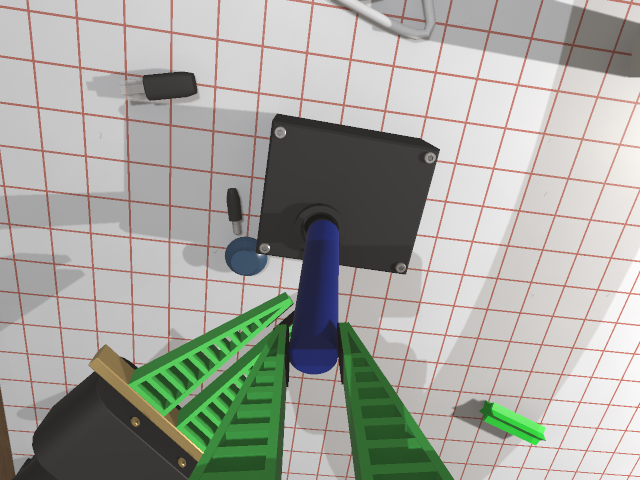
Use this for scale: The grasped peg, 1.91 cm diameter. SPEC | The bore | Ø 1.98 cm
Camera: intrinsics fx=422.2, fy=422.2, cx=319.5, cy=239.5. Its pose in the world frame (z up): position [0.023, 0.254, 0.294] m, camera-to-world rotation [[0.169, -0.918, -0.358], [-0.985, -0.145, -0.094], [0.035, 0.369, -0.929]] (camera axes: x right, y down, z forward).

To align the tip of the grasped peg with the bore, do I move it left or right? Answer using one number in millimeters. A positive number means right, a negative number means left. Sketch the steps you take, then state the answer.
Leading end at (323, 234), bore at (319, 230)
Gap along the axis ≈ 6.7 mm
Pushed straight in, it lands at (322, 230)
Its miss has a component of 2.9 px right
Scale that way ≈ 1.63 px/mm
Offset = 2.9 / 1.63 = 1.8 mm
So: -1.8
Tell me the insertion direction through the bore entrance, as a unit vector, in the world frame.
[0.00, 0.00, -1.00]
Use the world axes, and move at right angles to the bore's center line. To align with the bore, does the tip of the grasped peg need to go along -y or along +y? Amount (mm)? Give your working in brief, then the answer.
Move right ≈ -1.8 mm, along [0.27, -0.96, 0.00]
Move to the far side ≈ -0.4 mm, along [-0.96, -0.27, 0.00]
y: -1.8 × -0.96 + -0.4 × -0.27 = 1.8 mm
So: 1.8 mm +y
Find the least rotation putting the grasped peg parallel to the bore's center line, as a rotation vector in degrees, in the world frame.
[4, 7, 0]
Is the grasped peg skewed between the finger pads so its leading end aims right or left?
Right
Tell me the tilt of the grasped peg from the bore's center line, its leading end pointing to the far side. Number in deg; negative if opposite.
-5
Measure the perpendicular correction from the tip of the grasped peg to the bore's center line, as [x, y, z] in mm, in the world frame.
[-0.1, 1.8, 0.0]
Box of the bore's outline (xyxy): [303, 215, 335, 245]
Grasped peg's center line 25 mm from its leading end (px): (321, 255)
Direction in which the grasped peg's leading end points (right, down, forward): [0.04, -0.46, 0.89]
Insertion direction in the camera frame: [-0.03, -0.37, 0.93]
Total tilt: 7°
